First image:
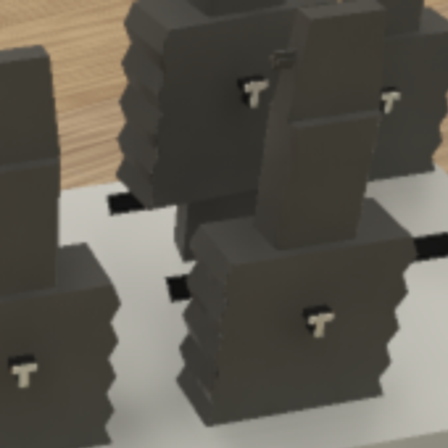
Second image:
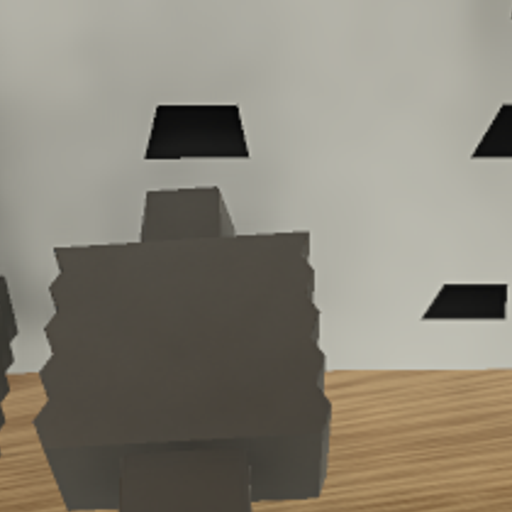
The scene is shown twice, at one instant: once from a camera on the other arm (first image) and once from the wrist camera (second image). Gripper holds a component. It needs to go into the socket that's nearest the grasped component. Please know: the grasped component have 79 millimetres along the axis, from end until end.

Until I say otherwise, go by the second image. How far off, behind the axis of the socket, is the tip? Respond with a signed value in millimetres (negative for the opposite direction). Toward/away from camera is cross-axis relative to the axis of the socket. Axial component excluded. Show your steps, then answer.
The second image: tip at (185, 209), socket at (197, 132)
The first image: tip at (206, 247), socket at (200, 284)
Let g be the gap along the axis, d the offset away from the second image's camera, and s the offset to the right in the second image
s ≈ -2.0 mm
In the second image it looks 10.6 mm out along the axis: 0.61 g + 0.8 d + 0.01 s = 10.6
In the first image it looks 6.9 mm out along the axis: 0.87 g - 0.45 d + 0.21 s = 6.9
Solving: g = 11.0 mm, d = 4.9 mm
Answer: 4.9
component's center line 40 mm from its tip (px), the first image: (231, 29)
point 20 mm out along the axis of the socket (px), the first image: (211, 189)
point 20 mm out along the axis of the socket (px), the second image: (199, 226)
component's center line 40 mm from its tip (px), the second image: (187, 441)
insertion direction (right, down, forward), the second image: [-0.02, -0.80, 0.60]
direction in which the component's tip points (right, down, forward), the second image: [-0.02, -0.80, 0.60]
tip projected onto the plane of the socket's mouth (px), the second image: (184, 159)
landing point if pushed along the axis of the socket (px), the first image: (201, 298)
